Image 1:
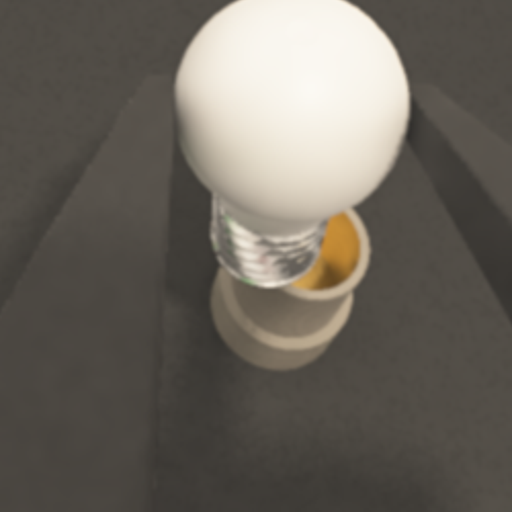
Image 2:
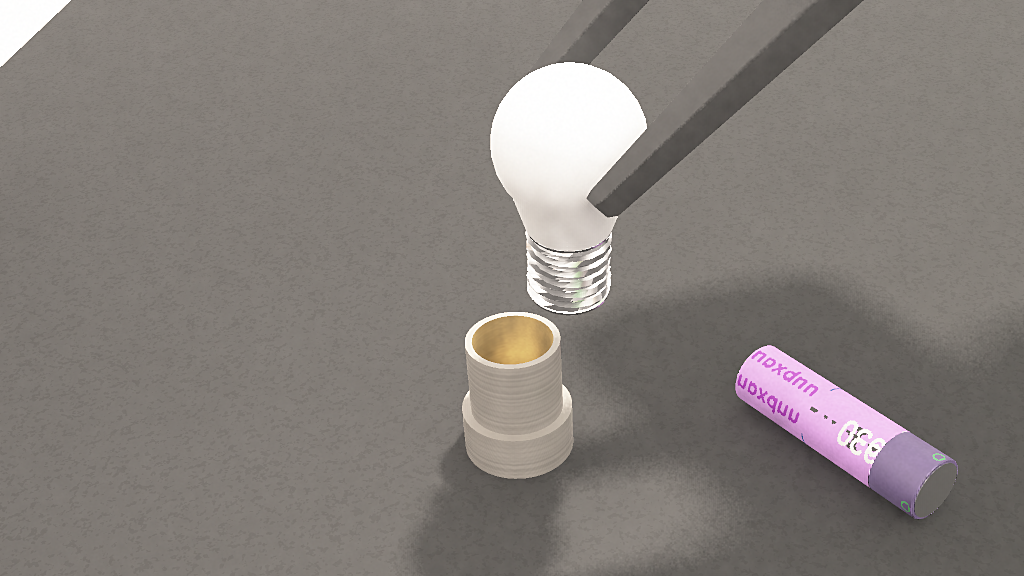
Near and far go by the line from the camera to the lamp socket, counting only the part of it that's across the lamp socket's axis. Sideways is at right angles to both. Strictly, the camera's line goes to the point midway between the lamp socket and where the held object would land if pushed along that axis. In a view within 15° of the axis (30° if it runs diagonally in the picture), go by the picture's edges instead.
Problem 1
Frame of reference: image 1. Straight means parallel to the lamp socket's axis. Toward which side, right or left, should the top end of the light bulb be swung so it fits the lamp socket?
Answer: right
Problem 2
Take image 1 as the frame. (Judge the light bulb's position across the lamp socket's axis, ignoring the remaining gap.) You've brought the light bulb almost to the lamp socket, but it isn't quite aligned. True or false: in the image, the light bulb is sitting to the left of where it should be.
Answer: True
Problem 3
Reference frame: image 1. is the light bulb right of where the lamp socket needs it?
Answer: no
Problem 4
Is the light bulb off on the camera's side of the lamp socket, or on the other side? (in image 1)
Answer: the camera's side
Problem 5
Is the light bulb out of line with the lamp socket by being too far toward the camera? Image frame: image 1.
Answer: Yes
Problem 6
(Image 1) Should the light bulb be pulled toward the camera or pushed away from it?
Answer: pushed
